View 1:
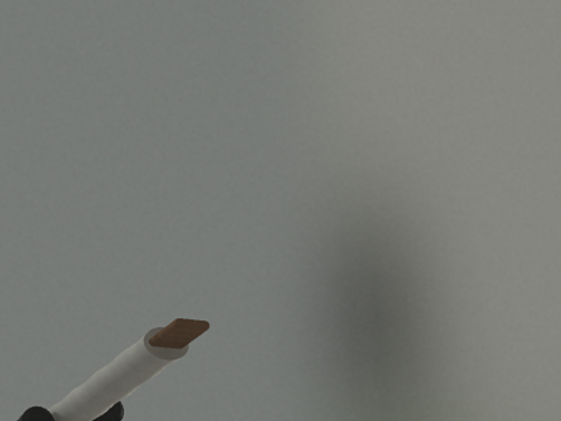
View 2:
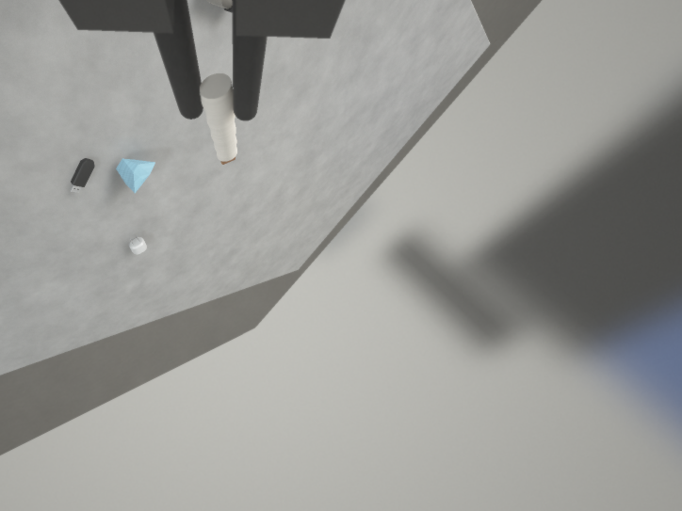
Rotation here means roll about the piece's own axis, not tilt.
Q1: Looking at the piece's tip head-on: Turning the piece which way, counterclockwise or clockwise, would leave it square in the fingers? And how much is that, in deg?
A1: 24 degrees counterclockwise

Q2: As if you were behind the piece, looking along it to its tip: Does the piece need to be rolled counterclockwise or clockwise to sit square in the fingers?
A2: clockwise

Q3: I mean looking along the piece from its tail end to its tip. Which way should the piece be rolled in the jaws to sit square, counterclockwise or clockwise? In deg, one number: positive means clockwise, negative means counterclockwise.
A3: 24

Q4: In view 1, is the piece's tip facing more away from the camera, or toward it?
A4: toward
